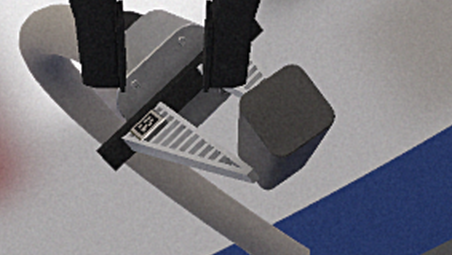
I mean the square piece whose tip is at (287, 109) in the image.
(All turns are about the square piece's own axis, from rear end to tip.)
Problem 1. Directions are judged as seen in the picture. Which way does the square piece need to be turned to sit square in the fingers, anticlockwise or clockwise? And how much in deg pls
Anticlockwise, 10°
